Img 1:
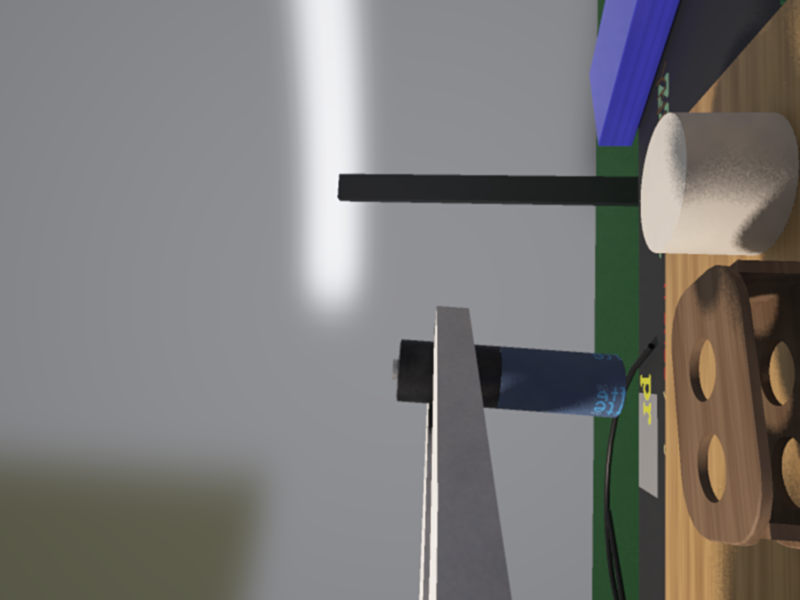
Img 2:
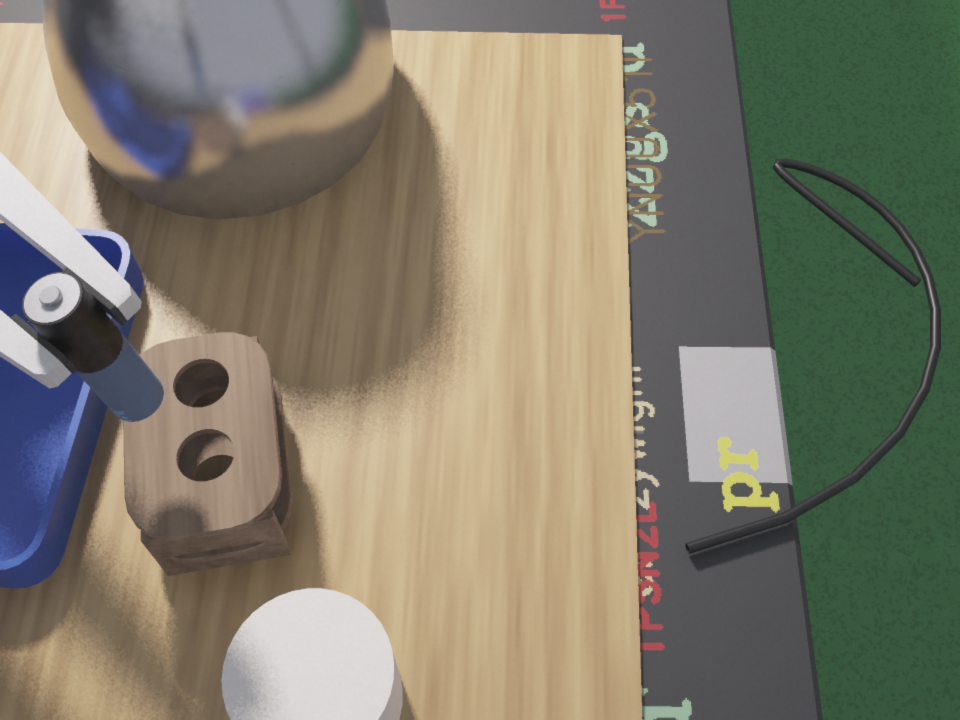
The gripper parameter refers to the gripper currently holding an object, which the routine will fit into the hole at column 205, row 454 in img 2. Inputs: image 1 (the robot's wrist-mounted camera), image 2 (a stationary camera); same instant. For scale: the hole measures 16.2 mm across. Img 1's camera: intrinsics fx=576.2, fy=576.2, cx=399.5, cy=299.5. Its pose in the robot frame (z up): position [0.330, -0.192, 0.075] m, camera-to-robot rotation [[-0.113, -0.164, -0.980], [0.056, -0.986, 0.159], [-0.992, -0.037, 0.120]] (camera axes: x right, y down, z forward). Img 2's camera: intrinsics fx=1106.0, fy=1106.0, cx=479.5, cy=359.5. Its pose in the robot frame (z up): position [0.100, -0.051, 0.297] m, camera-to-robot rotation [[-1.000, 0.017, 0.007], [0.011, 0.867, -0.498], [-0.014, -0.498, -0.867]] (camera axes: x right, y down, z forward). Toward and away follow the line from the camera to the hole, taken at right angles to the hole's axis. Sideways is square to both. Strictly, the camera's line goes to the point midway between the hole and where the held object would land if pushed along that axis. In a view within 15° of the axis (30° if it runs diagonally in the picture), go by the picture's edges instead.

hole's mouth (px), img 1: (701, 368)
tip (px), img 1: (616, 385)
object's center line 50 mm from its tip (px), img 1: (398, 369)
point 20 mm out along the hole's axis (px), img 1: (617, 364)
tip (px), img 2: (138, 398)
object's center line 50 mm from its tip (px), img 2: (51, 297)
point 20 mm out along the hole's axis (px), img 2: (187, 422)
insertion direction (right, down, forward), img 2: [0.01, 0.50, 0.87]
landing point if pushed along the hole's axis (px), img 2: (161, 437)
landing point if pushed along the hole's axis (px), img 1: (725, 391)
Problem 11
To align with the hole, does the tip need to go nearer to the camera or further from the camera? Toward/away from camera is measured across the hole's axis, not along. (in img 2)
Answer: nearer
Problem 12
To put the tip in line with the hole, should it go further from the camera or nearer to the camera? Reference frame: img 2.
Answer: nearer
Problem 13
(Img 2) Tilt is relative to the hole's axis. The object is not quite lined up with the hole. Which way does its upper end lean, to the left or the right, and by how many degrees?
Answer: To the left, 6°
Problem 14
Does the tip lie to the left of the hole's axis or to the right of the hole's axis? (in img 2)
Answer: left
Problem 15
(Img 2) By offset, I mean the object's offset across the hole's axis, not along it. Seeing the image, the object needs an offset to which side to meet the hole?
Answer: The right
